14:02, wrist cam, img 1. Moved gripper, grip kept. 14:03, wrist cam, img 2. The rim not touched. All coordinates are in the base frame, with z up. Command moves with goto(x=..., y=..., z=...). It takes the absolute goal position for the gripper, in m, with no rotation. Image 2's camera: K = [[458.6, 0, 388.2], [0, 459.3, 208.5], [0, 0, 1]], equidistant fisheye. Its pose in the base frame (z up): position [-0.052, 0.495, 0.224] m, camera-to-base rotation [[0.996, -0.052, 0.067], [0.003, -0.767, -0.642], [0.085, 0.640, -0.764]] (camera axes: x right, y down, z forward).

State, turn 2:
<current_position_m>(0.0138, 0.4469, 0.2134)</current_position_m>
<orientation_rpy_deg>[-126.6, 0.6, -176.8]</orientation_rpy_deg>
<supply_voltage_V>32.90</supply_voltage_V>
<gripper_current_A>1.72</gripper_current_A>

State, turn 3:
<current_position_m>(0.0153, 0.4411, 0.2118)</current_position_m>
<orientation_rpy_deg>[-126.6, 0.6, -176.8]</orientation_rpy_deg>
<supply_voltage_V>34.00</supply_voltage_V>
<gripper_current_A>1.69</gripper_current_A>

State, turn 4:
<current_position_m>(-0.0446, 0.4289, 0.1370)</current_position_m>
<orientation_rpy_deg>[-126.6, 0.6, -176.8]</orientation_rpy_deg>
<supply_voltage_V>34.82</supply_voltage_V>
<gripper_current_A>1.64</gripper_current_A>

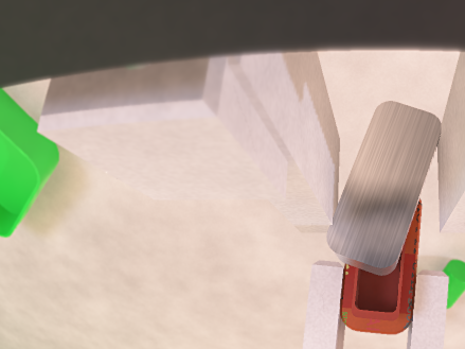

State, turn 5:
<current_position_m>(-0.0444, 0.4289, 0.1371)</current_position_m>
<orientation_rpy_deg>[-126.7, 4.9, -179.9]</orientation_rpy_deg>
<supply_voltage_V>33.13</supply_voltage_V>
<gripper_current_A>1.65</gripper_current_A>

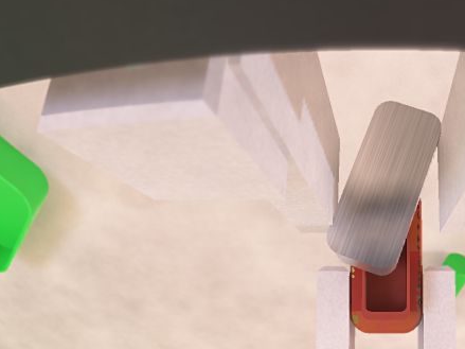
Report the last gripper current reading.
1.65 A

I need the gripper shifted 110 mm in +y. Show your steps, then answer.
Now at (-0.0444, 0.4289, 0.1371)
Move by (0.0000, 0.1100, 0.0000)
x: -0.0444 + 0.0000 = -0.0444
y: 0.4289 + 0.1100 = 0.5389
z: 0.1371 + 0.0000 = 0.1371
So: goto(x=-0.0444, y=0.5389, z=0.1371)
